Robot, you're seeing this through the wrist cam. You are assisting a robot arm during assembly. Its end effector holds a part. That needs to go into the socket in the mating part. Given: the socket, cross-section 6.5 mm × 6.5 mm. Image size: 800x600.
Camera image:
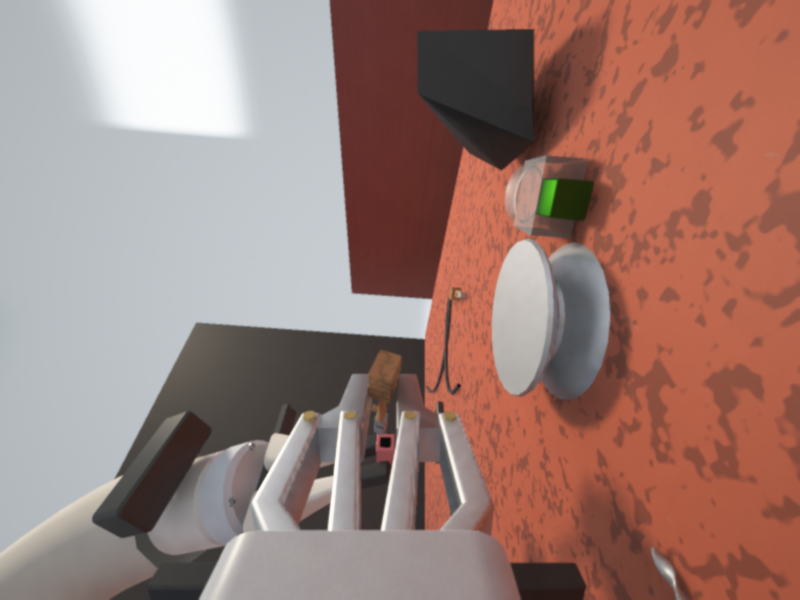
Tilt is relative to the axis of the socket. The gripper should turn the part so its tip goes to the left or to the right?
So the tip goes to the right.
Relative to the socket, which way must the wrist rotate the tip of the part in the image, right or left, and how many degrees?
Right, 3 degrees
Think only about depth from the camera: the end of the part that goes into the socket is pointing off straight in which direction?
Away from the camera
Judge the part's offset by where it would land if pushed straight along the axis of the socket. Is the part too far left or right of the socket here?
left
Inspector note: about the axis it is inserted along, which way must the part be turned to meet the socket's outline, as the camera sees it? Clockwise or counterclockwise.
counterclockwise
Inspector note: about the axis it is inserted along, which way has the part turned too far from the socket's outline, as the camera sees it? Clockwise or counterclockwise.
clockwise
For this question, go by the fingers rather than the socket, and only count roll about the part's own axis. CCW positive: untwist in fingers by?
+18°
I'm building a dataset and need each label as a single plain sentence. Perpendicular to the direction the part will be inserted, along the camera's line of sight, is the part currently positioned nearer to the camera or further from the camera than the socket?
It is positioned further from the camera.
